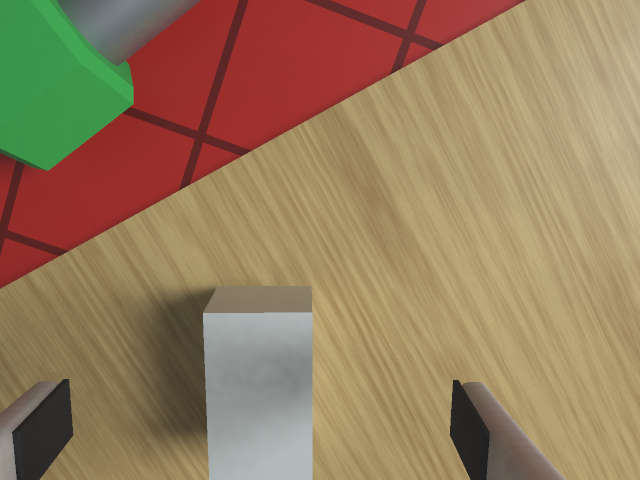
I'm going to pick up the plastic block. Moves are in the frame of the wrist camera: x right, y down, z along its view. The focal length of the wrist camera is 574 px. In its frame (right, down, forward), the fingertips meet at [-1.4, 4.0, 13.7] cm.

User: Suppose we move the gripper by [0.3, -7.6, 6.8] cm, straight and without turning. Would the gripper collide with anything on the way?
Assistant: Yes.

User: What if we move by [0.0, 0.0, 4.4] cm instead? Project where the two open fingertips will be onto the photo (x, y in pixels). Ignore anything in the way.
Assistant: [132, 366] and [419, 367]

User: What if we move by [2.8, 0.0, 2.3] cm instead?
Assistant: [210, 383] and [533, 383]

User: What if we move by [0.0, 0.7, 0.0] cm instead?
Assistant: [71, 438] and [451, 438]

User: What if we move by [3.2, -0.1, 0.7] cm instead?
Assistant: [211, 395] and [571, 396]

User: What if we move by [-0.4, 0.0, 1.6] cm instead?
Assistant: [84, 389] and [423, 389]

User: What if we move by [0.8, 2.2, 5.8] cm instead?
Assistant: [169, 421] and [435, 421]

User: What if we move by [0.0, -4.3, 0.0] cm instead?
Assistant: [71, 225] and [451, 229]
